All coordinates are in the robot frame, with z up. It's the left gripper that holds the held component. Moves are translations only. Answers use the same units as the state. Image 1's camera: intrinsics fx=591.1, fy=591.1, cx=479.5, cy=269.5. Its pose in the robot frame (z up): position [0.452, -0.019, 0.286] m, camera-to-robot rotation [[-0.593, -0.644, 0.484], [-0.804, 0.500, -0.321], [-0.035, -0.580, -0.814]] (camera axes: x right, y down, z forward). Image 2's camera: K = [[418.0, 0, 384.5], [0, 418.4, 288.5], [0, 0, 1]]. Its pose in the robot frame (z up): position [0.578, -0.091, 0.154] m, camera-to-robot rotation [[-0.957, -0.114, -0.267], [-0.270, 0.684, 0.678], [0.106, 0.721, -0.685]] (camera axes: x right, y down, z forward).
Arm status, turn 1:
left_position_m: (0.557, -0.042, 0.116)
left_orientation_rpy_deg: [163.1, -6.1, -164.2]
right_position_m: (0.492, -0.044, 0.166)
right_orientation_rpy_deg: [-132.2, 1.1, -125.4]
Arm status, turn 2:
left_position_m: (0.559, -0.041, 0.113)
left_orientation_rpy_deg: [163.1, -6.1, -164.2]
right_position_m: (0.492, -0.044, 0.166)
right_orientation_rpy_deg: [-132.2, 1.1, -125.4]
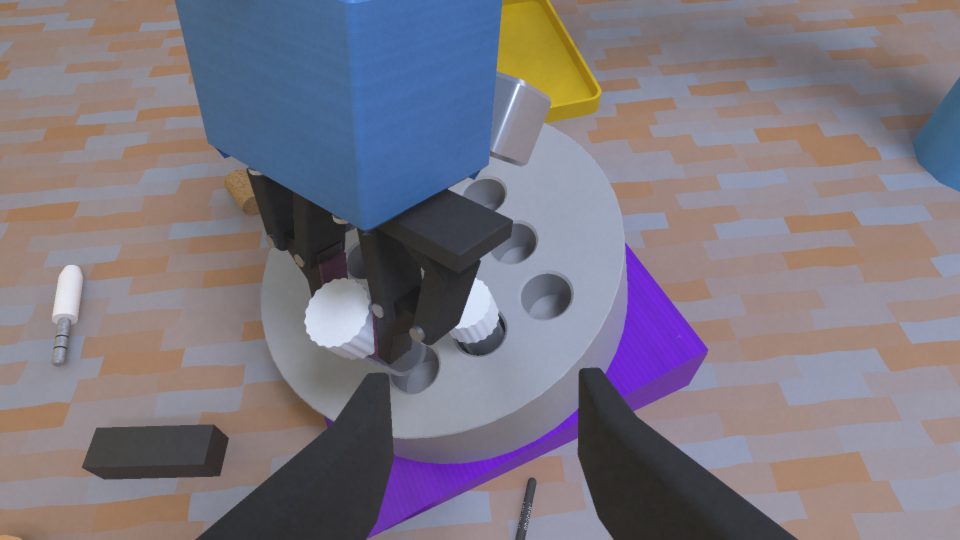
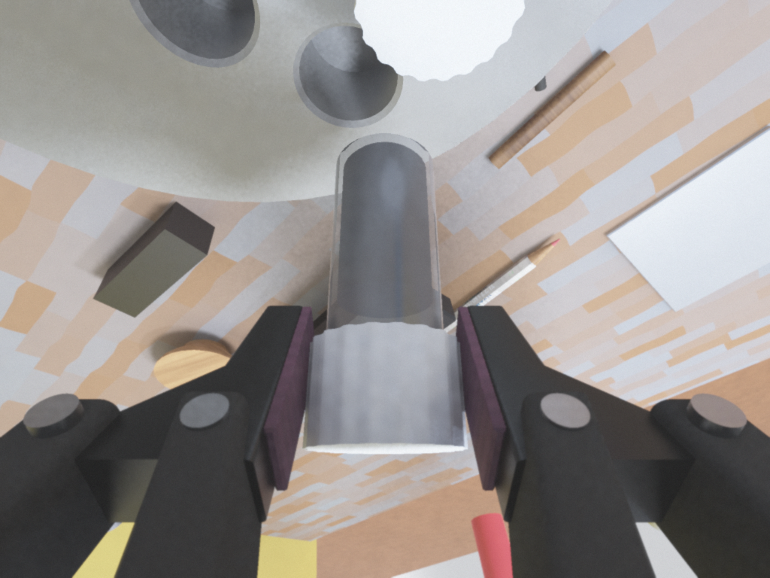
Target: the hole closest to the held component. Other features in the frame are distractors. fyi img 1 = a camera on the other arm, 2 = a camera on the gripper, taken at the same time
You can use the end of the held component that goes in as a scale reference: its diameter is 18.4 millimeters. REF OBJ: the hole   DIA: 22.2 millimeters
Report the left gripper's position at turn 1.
(0.557, -0.042, 0.116)
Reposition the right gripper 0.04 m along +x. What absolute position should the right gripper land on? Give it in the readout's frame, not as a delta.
(0.532, -0.044, 0.166)
